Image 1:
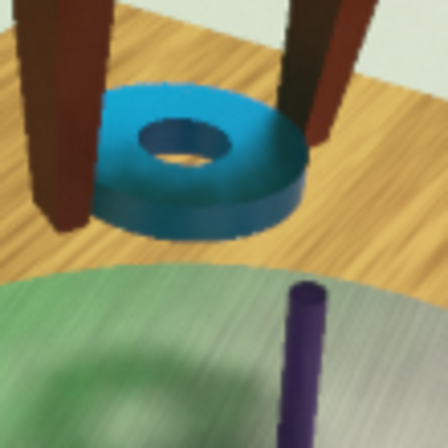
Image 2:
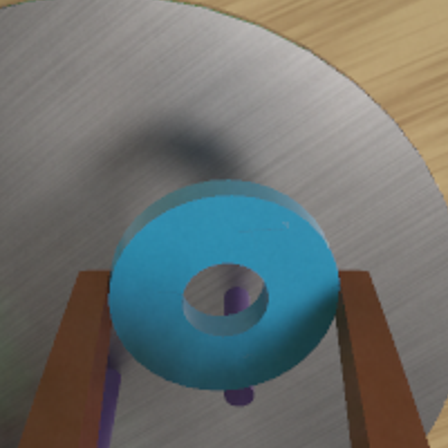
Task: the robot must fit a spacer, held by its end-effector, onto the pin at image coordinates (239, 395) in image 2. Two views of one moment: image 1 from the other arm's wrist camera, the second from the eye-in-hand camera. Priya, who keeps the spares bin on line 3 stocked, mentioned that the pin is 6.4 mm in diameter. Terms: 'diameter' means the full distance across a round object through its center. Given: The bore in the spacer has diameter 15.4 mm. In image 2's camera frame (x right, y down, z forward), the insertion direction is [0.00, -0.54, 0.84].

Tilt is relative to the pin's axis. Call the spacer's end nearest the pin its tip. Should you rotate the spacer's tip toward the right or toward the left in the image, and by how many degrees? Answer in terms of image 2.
Toward the right, 5.0°
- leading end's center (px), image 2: (222, 281)
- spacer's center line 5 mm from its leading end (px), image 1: (183, 149)
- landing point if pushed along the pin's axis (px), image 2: (222, 267)
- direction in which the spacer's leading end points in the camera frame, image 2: [-0.09, -0.54, 0.84]
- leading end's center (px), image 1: (181, 176)
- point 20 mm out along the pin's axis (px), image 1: (318, 181)
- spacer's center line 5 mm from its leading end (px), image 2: (224, 296)
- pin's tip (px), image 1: (308, 293)
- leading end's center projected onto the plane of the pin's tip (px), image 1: (181, 203)

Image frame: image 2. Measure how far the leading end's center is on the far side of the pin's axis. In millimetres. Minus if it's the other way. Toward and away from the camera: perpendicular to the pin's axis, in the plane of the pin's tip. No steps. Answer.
-31.6

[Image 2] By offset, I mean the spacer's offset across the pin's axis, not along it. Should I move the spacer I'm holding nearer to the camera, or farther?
I should move it farther.
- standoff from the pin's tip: 5.1 mm

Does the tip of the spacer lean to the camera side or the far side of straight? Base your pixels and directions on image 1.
It leans to the camera side, by 2.9°.

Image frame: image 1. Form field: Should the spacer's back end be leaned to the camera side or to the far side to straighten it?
The back end should be leaned 2.9° to the camera side.
